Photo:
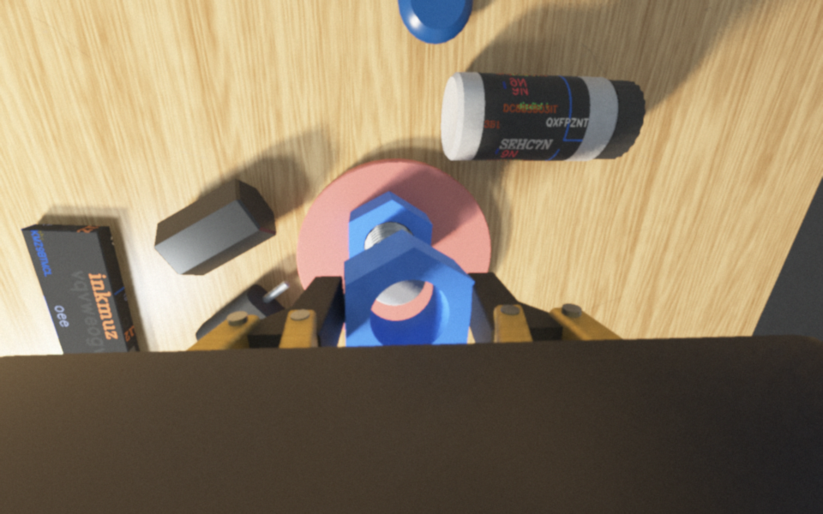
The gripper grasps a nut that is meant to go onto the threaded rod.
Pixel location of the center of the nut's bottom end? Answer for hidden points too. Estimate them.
(399,289)
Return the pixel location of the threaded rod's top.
(396,279)
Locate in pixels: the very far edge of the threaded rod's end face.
(401,304)
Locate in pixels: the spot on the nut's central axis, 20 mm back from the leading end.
(410,316)
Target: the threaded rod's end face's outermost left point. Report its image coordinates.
(368,284)
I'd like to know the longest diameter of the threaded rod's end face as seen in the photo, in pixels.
58 px
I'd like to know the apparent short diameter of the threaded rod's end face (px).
51 px
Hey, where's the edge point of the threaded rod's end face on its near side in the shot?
(391,253)
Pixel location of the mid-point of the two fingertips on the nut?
(405,296)
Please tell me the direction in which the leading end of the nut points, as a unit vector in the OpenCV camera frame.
[-0.19, -0.33, 0.93]
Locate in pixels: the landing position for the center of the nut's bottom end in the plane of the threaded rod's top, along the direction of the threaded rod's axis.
(397,279)
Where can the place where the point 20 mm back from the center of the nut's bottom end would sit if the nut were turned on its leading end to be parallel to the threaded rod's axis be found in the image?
(405,319)
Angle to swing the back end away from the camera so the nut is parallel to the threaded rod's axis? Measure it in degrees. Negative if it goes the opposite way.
1.9
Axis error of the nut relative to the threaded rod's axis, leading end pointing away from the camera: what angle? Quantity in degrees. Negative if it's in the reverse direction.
1.9
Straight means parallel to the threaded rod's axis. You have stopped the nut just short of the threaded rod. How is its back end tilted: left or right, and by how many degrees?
Right, 4.8°
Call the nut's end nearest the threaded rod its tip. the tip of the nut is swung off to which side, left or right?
left
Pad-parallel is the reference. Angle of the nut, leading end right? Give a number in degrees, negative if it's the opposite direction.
-9.9
